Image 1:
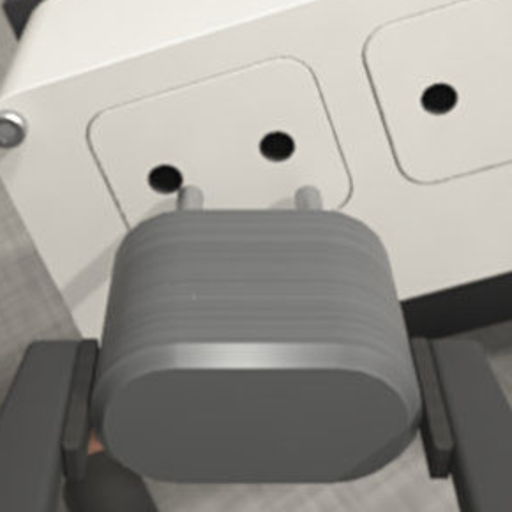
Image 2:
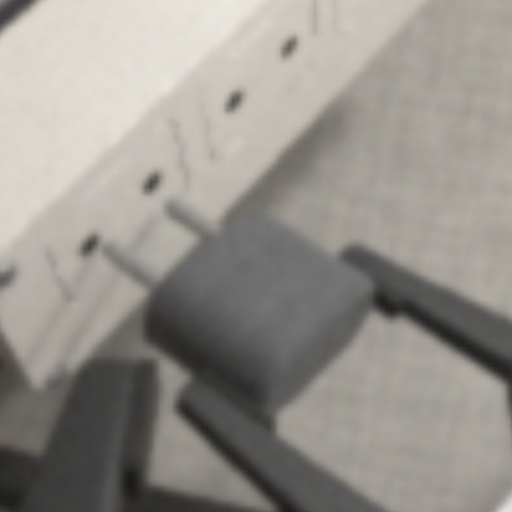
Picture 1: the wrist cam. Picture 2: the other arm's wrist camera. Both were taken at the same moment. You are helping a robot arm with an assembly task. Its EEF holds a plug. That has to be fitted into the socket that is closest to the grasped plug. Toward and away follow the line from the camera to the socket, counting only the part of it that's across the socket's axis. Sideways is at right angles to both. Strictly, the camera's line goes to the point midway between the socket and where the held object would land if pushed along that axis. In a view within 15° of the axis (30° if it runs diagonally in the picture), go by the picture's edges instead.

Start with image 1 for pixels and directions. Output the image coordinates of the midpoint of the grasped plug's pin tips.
(248, 194)

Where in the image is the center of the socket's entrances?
(220, 163)

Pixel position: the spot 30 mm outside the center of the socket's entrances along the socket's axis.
(219, 285)

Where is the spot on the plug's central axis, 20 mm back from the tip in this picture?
(251, 274)

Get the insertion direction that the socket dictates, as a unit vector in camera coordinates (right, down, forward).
[0.00, -0.41, 0.91]

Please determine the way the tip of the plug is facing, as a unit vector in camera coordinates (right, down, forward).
[0.00, -0.41, 0.91]

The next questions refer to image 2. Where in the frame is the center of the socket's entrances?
(121, 214)

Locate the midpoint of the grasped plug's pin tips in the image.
(138, 224)

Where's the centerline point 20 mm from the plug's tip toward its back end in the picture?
(210, 277)

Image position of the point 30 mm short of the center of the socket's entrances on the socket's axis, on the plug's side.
(233, 295)

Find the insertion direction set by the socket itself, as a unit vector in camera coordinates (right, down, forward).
[-0.79, -0.45, 0.43]

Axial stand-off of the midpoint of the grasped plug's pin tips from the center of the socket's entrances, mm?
1.3 mm

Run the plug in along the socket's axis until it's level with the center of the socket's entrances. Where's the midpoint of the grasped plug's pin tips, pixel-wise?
(134, 221)

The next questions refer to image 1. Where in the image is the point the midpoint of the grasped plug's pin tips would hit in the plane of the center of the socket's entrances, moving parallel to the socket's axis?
(248, 190)

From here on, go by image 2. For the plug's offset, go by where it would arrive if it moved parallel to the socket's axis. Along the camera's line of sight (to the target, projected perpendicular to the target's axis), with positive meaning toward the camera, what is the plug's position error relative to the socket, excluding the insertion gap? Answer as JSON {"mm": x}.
{"mm": -6.9}

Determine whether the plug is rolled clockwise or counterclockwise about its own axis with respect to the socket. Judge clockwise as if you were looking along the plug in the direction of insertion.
clockwise

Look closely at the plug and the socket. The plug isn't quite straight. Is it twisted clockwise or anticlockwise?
clockwise
